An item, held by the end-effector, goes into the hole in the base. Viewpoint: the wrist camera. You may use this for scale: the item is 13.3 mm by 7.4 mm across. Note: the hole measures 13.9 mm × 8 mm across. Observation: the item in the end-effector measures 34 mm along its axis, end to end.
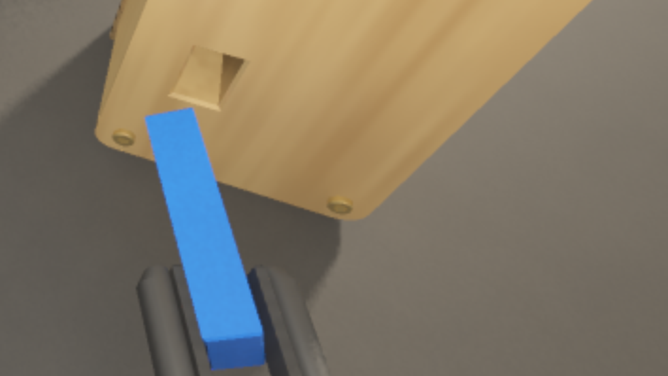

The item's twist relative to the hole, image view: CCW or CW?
CCW
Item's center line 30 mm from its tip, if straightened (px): (148, 306)
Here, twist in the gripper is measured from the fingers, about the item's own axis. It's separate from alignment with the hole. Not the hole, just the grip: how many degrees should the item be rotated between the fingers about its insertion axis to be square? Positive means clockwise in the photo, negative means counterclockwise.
22°
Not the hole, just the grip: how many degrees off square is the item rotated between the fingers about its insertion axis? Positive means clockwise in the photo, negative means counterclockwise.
-22°
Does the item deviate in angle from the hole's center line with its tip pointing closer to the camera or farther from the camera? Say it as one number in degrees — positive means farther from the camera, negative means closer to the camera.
-4
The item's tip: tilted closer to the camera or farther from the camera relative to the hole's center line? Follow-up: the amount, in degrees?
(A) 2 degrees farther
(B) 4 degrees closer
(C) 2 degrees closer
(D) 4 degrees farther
B
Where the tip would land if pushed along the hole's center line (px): (180, 69)
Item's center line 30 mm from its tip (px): (226, 321)
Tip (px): (172, 131)
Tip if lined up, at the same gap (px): (200, 142)
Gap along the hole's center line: 13 mm
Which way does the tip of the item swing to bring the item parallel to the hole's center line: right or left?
Right
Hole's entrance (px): (207, 79)
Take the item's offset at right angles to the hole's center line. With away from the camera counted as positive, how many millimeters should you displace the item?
1 mm
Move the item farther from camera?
Yes
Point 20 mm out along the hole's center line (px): (196, 177)
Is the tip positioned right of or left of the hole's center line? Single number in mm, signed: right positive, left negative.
-4
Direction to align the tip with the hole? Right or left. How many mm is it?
Right, 4 mm
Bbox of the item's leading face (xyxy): [144, 106, 199, 155]
